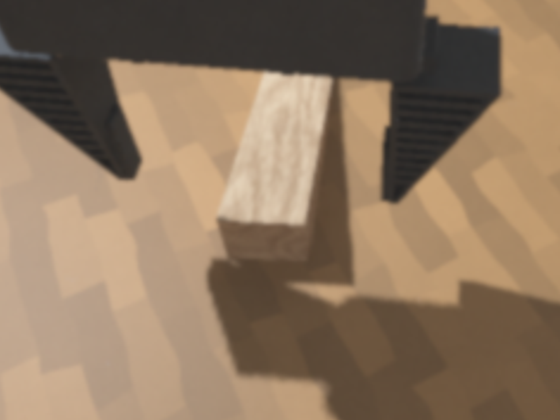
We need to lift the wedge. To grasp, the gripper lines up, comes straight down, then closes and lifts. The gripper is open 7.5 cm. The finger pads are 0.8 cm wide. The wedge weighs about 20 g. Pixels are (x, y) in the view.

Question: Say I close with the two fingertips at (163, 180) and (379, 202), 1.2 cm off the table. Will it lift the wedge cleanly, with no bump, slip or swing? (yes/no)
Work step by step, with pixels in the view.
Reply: Way in: clear.
The fingers overlap it by 0.8 cm from their tips.
Width at the pads: 2.7 cm
Once gripped, the pads press on it head-on.
Weight: about 20 g
Center of mass: (280, 164), 1.6 cm horizontally from the middle of where it's gripped
The pads can hold that.
Answer: yes
